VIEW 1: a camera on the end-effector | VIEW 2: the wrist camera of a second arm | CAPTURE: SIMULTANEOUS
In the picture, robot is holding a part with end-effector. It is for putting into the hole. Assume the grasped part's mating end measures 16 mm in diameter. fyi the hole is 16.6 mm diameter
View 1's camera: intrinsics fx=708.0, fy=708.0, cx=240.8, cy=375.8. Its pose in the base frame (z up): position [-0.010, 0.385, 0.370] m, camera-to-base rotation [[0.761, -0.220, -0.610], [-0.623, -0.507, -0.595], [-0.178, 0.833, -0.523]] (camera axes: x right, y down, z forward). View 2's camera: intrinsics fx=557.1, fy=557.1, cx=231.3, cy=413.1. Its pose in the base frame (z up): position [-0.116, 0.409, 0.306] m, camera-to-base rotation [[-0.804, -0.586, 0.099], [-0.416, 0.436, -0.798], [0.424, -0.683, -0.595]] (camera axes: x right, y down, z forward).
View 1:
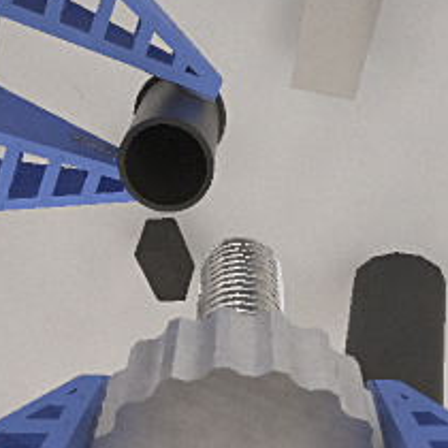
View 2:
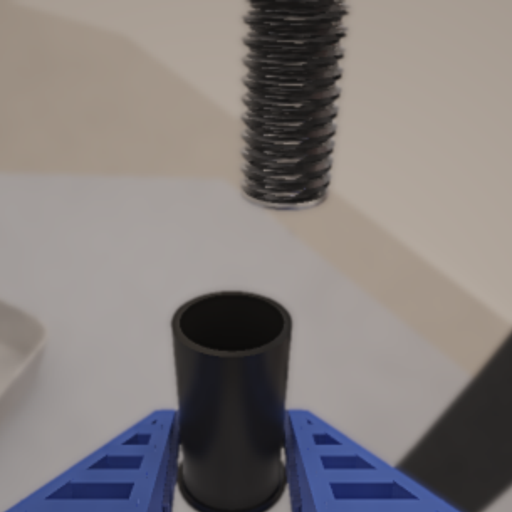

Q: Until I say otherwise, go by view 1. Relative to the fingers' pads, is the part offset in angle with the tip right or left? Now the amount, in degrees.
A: 0°
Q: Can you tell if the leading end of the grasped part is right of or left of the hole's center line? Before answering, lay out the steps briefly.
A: Tip at (241, 271), hole at (165, 166)
Gap along the axis ≈ 11.9 mm
Pushed straight in, it lands at (241, 246)
Its miss has a component of 85.9 px right
Scale that way ≈ 4.86 px/mm
Offset = 85.9 / 4.86 = 17.7 mm
Answer: right
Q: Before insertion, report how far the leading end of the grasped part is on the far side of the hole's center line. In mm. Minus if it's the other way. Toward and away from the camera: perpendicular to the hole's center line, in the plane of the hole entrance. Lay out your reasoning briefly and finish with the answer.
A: View 1: tip at (241, 271), hole at (165, 166)
View 2: tip at (284, 195), hole at (231, 320)
Let g be the gap along the axis, d the offset away from view 1's camera, and s the offset to the right in view 1
s ≈ 17.7 mm
In view 1 it looks 14.5 mm out along the axis: 0.33 g + 0.93 d - 0.17 s = 14.5
In view 2 it looks 21.4 mm out along the axis: 0.84 g + 0.15 d + 0.51 s = 21.4
Solving: g = 12.1 mm, d = 14.5 mm
Answer: 14.5
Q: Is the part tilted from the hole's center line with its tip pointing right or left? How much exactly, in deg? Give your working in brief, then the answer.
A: Tip at (241, 271)
50 mm back along its center line: (238, 429)
If it were straight, that would be at (238, 429)
The difference has a component of 0.0 px right
At about 7.04 px/mm, that's 0.0 / 7.04 = 0.0 mm
Its back end leans asin(0.0 / 50) = 0° that way
Answer: 0°
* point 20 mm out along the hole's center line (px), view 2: (231, 193)
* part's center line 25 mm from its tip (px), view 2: (295, 18)
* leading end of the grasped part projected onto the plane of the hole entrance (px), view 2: (280, 259)
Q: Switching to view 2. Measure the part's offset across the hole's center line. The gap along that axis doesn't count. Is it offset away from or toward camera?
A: Away
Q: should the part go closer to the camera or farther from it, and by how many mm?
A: closer to the camera, 21.5 mm
